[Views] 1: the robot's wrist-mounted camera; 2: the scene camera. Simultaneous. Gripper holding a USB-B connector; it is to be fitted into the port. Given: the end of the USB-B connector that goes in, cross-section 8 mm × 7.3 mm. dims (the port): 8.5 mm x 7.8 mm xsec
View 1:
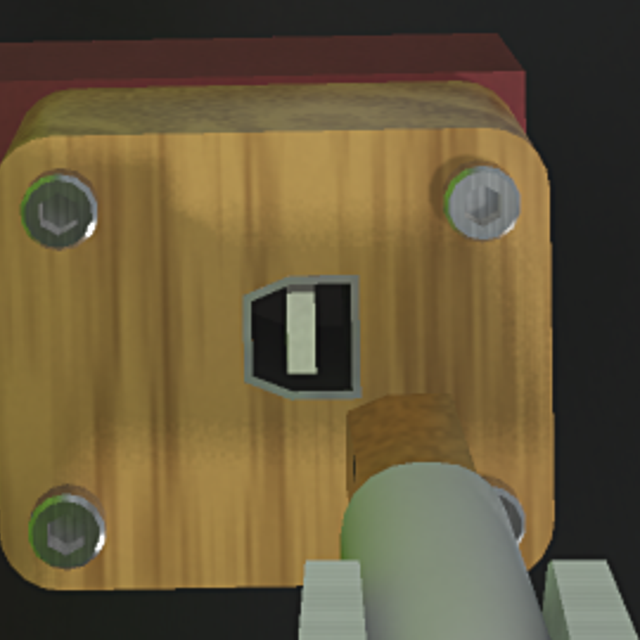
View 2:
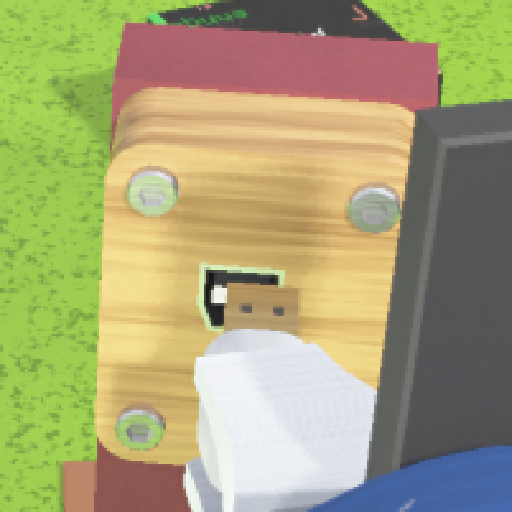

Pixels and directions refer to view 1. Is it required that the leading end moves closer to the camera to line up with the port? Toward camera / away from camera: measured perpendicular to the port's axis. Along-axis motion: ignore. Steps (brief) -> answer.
View 1: leading end at (397, 447), port at (301, 337)
View 2: leading end at (260, 312), port at (240, 300)
Let g be the gap along the axis, d the offset away from view 1's camera, and s the offset to the right in view 1
s ≈ 5.8 mm
In view 1 it looks 7.7 mm out along the axis: 0.4 g + 0.91 d - 0.05 s = 7.7
In view 2 it looks 1.0 mm out along the axis: 0.53 g - 0.14 d - 0.84 s = 1.0
Solving: g = 12.0 mm, d = 3.5 mm
So: Yes
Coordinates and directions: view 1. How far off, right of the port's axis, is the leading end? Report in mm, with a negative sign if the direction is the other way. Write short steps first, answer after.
Leading end at (397, 447), port at (301, 337)
Gap along the axis ≈ 12.1 mm
Pushed straight in, it lands at (381, 369)
Its miss has a component of 74.7 px right
Scale that way ≈ 12.78 px/mm
Offset = 74.7 / 12.78 = 5.8 mm
So: +5.8
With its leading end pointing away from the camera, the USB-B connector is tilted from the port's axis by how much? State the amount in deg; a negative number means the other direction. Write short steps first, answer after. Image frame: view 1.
Leading end at (397, 447)
10 mm back along its center line: (418, 532)
If it were straight, that would be at (414, 526)
The difference has a component of 6.2 px farther from the camera
At about 15.45 px/mm, that's 6.2 / 15.45 = 0.4 mm
Its rear end leans asin(0.4 / 10) = 2° that way, so its leading end points closer to the camera
So: -2
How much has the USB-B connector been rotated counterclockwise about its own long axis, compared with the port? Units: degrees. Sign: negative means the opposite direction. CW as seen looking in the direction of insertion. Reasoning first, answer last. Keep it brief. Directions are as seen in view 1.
Across its leading end, its midline runs from (346, 448) to (449, 446)
Matched to the port, that would run from (346, 449) to (449, 445)
So it's rolled about 1° clockwise
So: -1
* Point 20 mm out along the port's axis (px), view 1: (313, 470)
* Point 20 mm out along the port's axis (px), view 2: (228, 395)
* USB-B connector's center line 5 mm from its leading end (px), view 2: (259, 335)
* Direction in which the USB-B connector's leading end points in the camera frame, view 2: [0.11, -0.58, 0.81]
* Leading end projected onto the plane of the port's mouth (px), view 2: (266, 256)
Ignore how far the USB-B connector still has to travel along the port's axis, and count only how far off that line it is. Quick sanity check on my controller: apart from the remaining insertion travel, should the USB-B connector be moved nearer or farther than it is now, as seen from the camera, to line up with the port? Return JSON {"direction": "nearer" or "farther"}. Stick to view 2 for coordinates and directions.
{"direction": "farther"}
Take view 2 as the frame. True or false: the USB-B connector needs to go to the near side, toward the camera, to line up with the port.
False
